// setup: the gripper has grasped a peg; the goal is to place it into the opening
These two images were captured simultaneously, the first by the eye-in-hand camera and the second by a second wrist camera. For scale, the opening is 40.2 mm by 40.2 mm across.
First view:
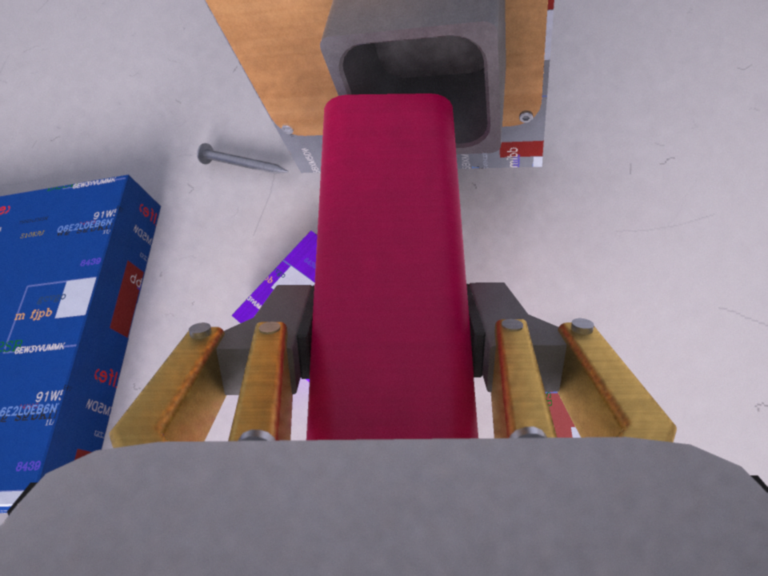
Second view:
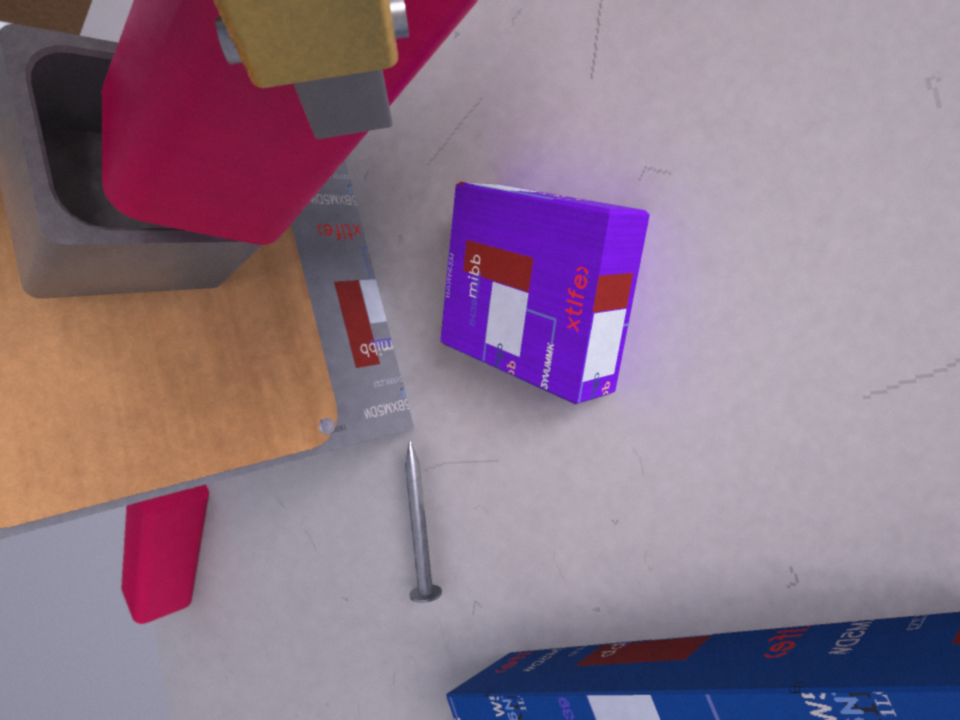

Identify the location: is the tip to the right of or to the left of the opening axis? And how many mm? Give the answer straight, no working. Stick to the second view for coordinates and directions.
Right, 9.9 mm
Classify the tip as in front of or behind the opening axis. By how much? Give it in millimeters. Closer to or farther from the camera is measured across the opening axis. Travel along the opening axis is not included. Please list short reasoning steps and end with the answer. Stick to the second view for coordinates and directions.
The second view: tip at (197,161), opening at (149,142)
The first view: tip at (388,139), opening at (417,100)
Let g be the gap along the axis, d the offset away from the second view's camera, and s the offset to the right in the second view
s ≈ 9.9 mm
In the second view it looks 1.3 mm out along the axis: 0.55 g + 0.84 d - 0.04 s = 1.3
In the first view it looks -6.9 mm across the axis (right is positive): 0.95 d - 0.31 s = -6.9
Solving: g = 9.2 mm, d = -4.0 mm
So: In front, 4.0 mm
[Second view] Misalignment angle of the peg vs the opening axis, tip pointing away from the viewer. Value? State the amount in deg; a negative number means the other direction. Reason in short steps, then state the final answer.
If it were straight, the peg would be seen about 34° from end-on
It's seen about 43° from end-on
Its tail end leans 43 - 34 = 9° away from the viewer, so its tip points toward the viewer
So: -9
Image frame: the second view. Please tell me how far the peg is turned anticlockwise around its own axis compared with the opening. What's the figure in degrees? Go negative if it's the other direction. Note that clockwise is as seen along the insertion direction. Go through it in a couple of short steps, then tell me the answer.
Across its tip, its midline runs from (101,135) to (278,183)
Matched to the opening, that would run from (104,152) to (274,170)
So it's rolled about 12° clockwise
So: -12
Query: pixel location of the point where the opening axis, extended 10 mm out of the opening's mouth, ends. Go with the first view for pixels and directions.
(413,126)
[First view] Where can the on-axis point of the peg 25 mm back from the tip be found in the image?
(389,208)
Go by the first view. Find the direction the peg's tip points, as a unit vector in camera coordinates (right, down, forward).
[-0.01, -0.91, 0.40]
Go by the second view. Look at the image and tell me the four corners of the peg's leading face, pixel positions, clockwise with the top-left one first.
(101,65), (271,122), (285,250), (102,213)
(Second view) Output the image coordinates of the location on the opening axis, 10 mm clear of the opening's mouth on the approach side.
(161,119)
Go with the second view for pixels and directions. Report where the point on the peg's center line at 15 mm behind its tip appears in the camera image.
(222,118)
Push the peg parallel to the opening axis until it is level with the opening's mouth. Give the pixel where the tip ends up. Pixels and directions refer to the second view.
(185,180)
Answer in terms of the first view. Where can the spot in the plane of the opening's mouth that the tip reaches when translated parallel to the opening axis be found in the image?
(392,117)
